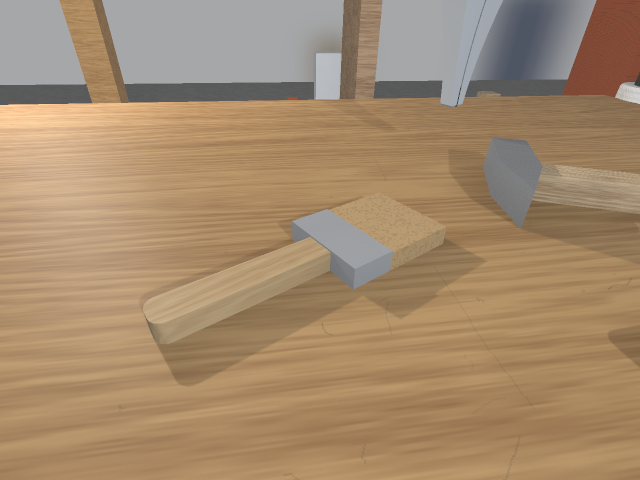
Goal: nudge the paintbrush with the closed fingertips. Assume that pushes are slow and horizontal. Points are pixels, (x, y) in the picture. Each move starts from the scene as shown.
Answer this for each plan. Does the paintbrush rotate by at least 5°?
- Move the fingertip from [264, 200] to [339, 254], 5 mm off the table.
No
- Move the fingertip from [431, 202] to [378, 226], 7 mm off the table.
No
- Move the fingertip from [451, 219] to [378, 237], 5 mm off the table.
No
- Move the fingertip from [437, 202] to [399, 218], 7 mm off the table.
No
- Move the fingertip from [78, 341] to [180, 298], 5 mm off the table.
No
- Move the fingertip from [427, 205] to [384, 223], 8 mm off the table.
No
